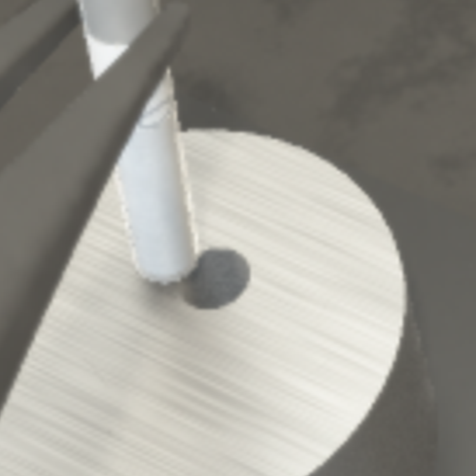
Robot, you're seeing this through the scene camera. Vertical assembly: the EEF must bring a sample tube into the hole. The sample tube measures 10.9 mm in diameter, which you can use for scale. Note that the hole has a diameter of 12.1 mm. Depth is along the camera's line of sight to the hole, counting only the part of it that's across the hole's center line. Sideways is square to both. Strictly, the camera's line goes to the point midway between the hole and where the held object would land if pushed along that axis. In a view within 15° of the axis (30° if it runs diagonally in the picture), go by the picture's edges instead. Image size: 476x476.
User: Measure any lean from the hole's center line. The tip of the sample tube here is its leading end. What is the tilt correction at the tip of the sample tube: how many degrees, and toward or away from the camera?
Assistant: 5.2° toward the camera
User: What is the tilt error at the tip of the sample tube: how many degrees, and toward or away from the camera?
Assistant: 5.2° away from the camera
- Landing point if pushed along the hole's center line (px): [169, 263]
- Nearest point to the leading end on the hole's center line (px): [211, 271]
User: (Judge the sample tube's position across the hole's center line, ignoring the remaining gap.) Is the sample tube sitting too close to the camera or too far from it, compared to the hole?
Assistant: Too far
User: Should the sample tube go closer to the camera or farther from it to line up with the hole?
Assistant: Closer
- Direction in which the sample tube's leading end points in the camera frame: [-0.05, 0.65, 0.76]
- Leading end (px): [166, 256]
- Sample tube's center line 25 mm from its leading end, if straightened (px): [133, 166]
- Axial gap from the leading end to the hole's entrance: 2.1 mm
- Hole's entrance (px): [213, 278]
